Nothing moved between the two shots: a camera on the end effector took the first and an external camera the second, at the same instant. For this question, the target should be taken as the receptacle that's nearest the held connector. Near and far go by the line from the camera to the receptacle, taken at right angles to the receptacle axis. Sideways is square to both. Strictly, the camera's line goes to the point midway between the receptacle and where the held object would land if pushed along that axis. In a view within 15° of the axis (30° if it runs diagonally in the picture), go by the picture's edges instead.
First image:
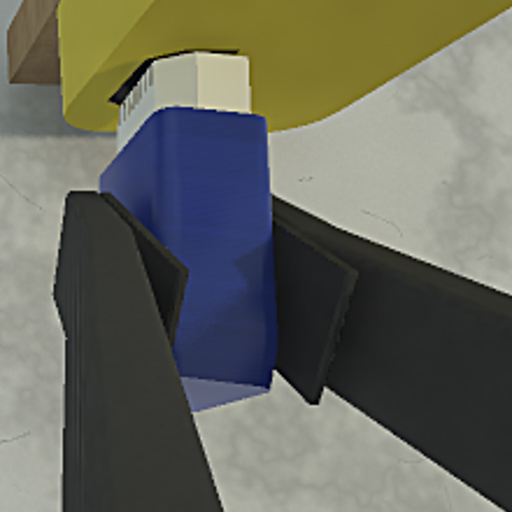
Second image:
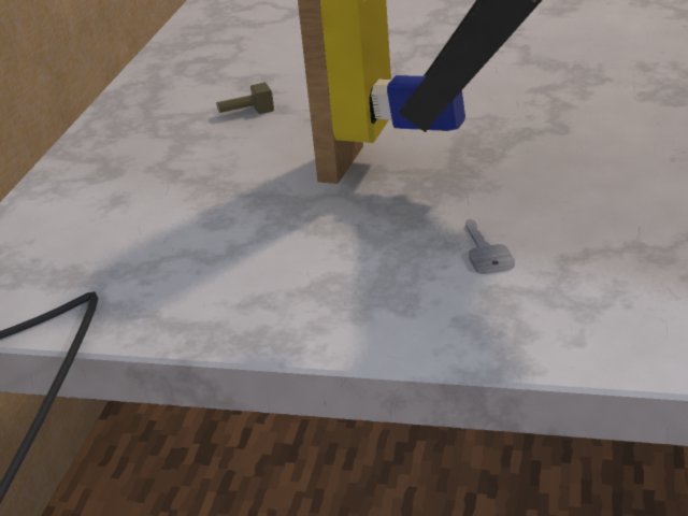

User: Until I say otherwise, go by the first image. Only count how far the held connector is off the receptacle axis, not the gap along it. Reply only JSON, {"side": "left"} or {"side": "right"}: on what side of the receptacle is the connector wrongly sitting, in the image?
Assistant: {"side": "right"}
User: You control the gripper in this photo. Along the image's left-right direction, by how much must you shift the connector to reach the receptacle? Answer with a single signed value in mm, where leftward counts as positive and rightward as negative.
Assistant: +1.4 mm
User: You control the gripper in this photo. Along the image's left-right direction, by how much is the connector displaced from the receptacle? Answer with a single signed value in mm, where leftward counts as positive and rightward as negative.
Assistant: -1.4 mm
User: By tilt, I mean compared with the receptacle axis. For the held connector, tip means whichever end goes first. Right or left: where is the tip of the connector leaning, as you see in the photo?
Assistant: right
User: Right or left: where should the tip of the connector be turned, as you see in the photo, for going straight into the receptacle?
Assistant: left
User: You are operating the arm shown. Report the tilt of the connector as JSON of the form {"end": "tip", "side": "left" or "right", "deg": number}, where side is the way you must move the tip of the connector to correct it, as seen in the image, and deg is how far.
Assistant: {"end": "tip", "side": "left", "deg": 4}
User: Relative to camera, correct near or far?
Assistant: Far
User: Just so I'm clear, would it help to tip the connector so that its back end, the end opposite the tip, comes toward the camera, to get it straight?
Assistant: No
